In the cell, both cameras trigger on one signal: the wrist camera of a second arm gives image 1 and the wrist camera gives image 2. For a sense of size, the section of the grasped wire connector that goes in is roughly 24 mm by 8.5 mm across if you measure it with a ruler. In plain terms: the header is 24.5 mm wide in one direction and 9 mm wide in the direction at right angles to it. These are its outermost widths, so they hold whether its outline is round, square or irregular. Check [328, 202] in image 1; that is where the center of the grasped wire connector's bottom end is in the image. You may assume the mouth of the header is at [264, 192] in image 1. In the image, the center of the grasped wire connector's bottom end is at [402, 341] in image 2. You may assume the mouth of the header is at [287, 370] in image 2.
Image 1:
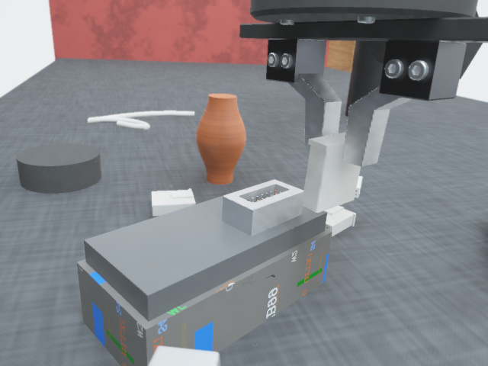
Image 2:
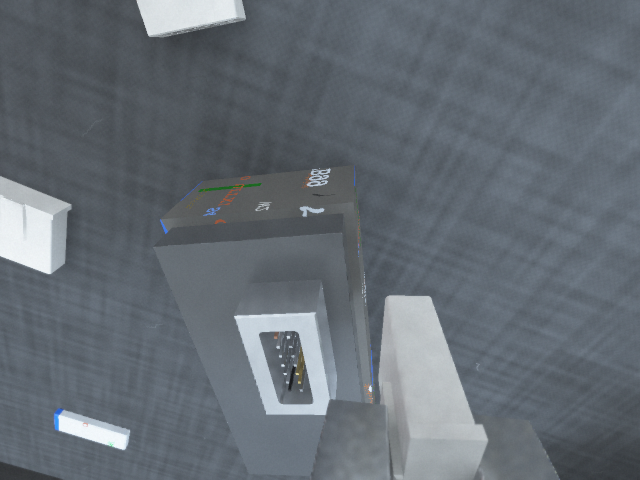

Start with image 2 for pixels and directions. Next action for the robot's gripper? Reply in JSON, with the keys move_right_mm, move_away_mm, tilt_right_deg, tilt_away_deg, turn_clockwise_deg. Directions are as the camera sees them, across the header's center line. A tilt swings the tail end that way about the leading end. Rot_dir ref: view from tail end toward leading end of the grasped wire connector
{"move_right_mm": -24.5, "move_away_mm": 13.9, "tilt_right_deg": -3, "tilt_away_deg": -1, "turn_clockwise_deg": -6}
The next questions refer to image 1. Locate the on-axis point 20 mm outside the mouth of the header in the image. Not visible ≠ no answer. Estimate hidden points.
[268, 149]
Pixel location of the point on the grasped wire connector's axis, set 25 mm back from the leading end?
[338, 145]
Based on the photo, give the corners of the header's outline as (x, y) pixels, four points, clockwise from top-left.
[237, 196], [275, 183], [290, 189], [252, 203]
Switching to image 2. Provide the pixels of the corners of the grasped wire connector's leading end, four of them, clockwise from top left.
[385, 294], [431, 294], [416, 380], [377, 379]
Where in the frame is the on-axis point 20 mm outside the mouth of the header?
[269, 457]
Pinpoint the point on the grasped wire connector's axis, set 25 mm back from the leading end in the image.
[429, 470]
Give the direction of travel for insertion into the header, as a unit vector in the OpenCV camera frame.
[0.10, -0.50, 0.86]
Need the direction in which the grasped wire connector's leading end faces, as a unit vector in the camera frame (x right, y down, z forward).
[0.05, -0.51, 0.86]
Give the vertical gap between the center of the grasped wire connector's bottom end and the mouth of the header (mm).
1.7 mm
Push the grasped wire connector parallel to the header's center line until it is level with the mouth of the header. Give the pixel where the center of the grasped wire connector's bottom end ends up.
[401, 334]
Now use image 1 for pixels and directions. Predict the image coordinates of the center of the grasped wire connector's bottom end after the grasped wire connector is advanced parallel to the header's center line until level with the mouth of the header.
[327, 206]
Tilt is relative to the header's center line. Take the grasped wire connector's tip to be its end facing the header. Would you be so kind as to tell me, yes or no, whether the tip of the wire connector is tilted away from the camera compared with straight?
Yes
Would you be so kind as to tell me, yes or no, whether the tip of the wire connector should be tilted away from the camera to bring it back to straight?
No
